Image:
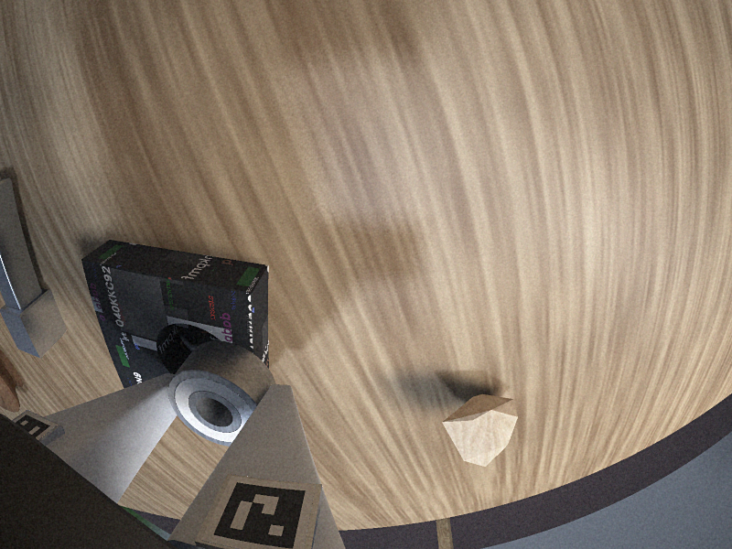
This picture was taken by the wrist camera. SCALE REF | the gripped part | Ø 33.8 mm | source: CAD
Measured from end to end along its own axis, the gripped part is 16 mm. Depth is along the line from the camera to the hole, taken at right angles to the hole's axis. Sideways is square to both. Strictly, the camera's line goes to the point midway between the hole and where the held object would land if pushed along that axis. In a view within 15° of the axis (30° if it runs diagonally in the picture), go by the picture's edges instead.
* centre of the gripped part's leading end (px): x=230, y=381
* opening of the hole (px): x=197, y=362
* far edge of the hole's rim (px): x=187, y=386
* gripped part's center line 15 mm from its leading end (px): x=215, y=410
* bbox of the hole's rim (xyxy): [156, 323, 241, 395]
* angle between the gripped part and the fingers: 11°
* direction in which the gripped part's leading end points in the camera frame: [0.01, -0.37, 0.93]
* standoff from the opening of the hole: 2.0 mm
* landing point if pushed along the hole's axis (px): x=232, y=377

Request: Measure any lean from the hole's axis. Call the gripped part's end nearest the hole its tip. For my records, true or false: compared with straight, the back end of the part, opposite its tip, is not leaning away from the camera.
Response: True
